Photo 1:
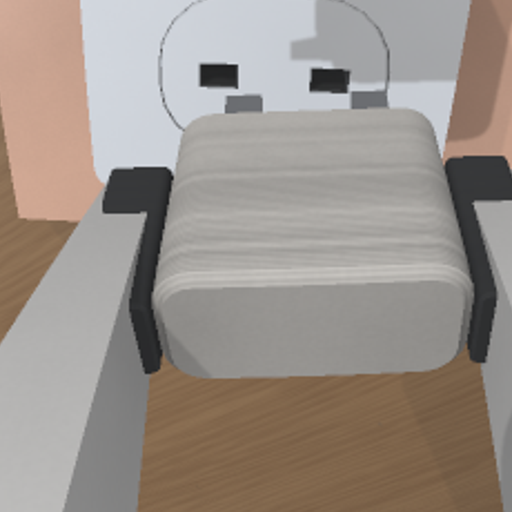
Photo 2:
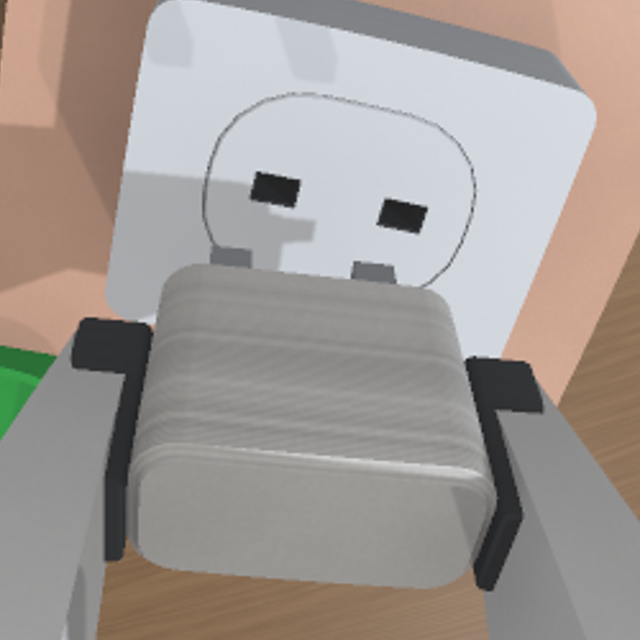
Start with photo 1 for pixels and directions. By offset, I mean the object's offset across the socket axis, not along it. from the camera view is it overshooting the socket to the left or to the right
to the right

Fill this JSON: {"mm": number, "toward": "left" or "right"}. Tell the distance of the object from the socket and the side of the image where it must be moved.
{"mm": 6.1, "toward": "left"}

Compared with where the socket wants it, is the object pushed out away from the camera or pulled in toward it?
Pulled in

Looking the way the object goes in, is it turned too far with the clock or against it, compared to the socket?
Against it

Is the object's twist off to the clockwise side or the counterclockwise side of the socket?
counterclockwise

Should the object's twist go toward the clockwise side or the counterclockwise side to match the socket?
clockwise
